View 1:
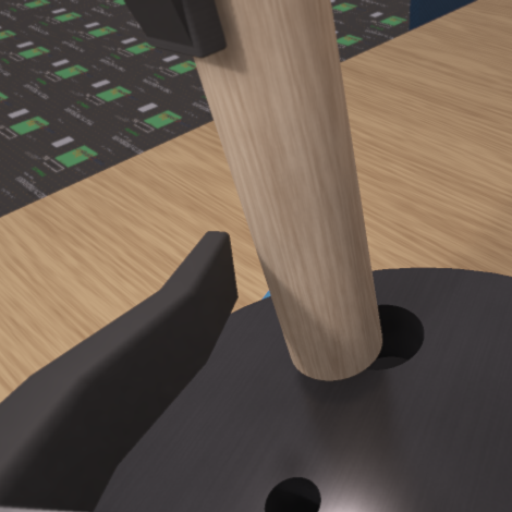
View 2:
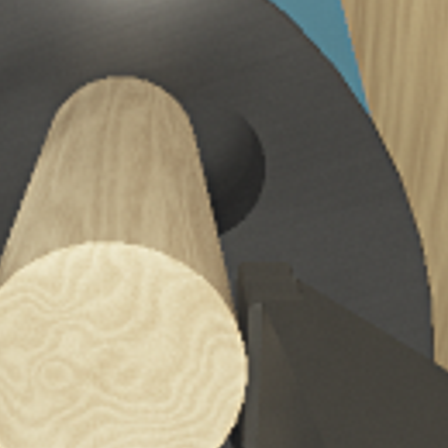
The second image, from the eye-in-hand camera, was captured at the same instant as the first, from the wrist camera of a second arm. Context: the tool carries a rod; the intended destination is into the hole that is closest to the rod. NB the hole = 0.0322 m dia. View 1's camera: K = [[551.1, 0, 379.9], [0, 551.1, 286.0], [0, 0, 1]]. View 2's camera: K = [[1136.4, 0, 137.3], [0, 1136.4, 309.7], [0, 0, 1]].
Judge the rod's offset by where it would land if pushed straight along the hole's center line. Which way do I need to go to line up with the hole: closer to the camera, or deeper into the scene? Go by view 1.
Deeper into the scene.

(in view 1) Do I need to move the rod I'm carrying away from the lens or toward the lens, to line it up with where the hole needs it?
I need to move it away from the lens.

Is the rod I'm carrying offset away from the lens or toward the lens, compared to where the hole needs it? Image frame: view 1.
It's offset toward the lens.

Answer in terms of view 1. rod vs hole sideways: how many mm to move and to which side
15.7 mm, right
